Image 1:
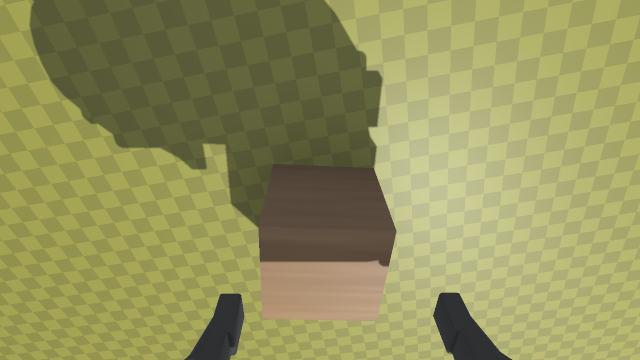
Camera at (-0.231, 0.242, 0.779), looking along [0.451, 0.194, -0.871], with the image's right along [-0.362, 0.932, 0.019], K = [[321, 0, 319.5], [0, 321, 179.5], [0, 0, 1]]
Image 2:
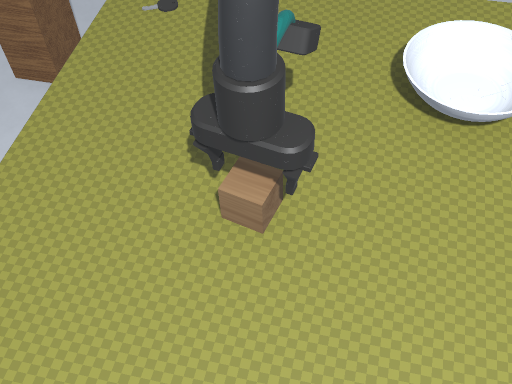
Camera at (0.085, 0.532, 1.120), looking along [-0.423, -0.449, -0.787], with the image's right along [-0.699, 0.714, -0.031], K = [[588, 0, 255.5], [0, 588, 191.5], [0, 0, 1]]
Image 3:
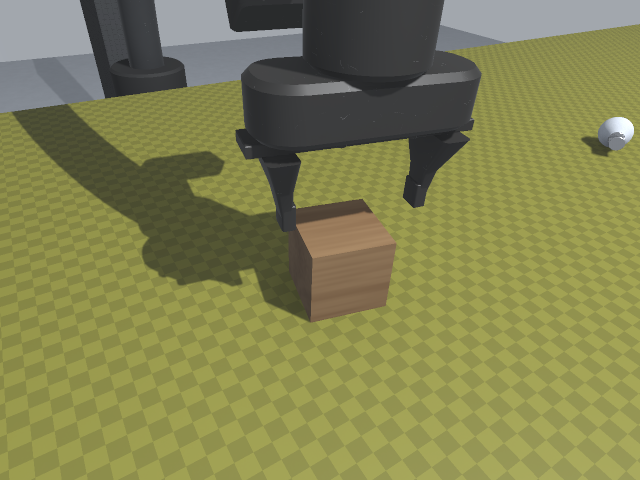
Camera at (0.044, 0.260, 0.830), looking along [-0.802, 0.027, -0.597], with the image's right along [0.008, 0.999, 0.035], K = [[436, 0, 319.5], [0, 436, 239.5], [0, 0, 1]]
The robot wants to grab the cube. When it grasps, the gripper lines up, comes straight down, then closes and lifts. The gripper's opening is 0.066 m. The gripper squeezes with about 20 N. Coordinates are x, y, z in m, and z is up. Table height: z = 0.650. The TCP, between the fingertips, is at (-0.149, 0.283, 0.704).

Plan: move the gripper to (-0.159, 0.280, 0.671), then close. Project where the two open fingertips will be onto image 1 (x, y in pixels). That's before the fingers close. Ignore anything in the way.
(258, 220) and (415, 220)

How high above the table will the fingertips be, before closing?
0.021 m

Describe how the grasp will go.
It's held firmly, and lifts cleanly.
